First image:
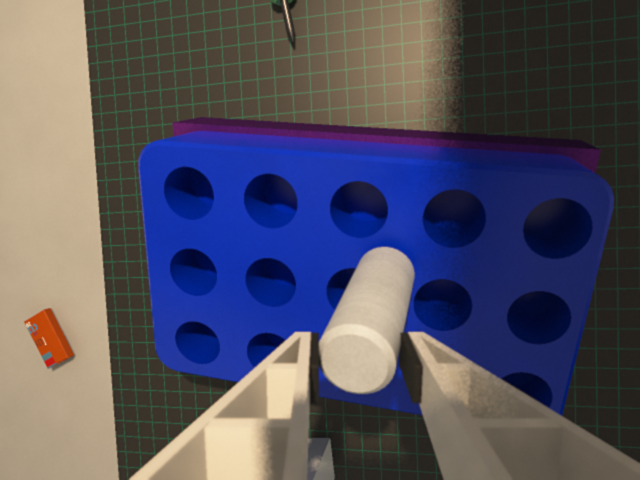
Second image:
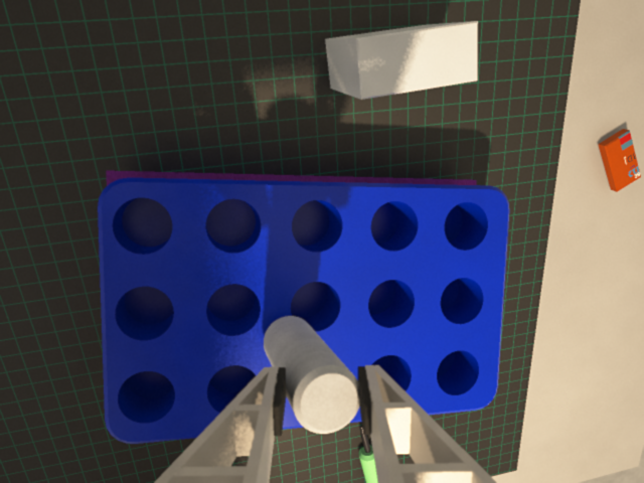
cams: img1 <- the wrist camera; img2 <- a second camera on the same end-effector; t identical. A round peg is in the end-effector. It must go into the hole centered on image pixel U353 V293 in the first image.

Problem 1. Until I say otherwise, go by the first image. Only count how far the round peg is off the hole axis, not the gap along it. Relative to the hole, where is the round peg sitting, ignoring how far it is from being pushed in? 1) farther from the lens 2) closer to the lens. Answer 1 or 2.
2
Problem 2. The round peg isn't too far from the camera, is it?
No, it isn't.
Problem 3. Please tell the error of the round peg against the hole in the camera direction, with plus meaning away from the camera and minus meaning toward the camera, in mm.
-14.7 mm
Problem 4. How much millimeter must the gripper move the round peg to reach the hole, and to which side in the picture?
9.1 mm to the left
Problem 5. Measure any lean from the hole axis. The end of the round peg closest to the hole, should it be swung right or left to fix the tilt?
It should be swung left.
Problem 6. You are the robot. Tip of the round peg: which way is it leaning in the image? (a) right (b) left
a
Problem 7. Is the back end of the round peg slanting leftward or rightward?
It slants leftward.
